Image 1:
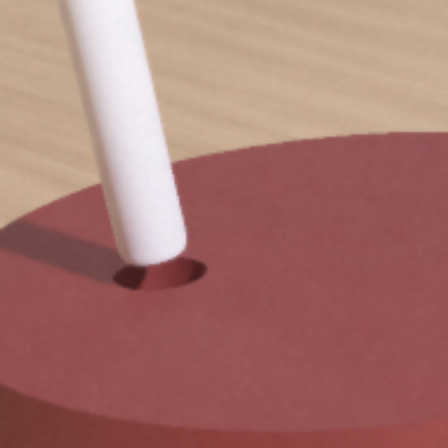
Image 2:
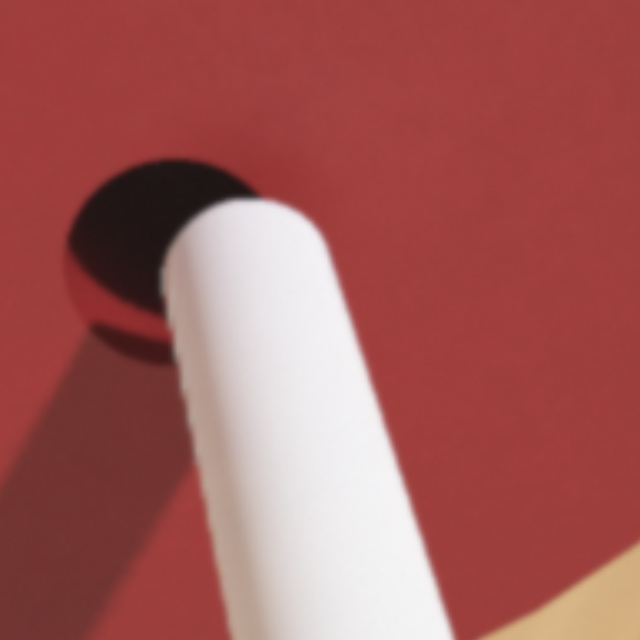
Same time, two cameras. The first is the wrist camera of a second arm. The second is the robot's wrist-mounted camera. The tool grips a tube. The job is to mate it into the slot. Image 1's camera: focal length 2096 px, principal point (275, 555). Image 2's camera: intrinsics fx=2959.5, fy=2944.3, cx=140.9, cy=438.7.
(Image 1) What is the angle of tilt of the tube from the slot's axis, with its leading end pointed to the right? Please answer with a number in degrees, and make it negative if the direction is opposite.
6

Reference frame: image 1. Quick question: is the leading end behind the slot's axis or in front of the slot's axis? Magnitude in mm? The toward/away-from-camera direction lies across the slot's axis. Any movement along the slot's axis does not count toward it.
In front, 4 mm

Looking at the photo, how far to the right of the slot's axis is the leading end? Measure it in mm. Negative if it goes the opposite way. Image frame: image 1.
0

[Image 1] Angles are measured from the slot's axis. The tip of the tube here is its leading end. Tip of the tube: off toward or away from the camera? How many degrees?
Away, 2°
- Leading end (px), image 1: (154, 251)
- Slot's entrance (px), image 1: (160, 273)
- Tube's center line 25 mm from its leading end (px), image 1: (105, 45)
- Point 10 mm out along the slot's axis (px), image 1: (150, 193)
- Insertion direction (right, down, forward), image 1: [0.08, 0.88, 0.46]
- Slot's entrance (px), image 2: (174, 264)
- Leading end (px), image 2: (244, 269)
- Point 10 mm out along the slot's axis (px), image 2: (176, 333)
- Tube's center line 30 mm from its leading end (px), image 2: (323, 574)
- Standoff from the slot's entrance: 4 mm
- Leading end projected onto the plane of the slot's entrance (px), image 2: (242, 242)
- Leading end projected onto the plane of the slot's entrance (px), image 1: (158, 284)
